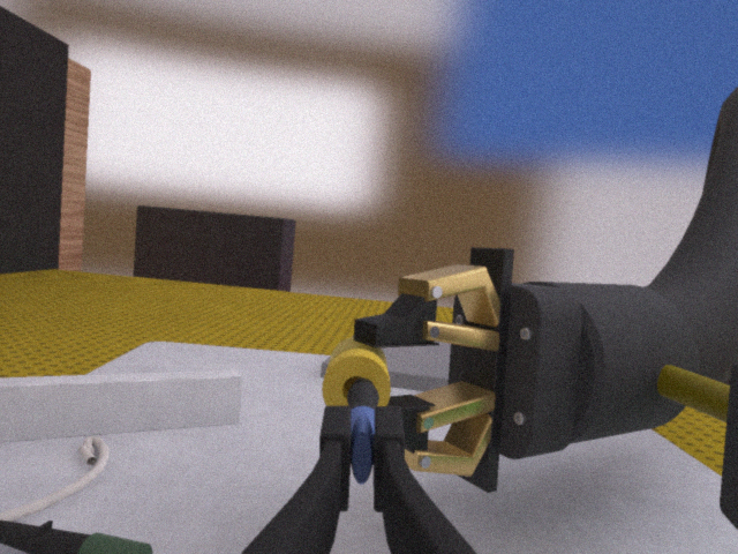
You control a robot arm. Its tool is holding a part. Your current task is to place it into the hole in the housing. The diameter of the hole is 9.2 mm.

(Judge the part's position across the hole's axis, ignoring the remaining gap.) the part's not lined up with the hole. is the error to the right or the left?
to the right
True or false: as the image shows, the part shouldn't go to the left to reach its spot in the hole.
False
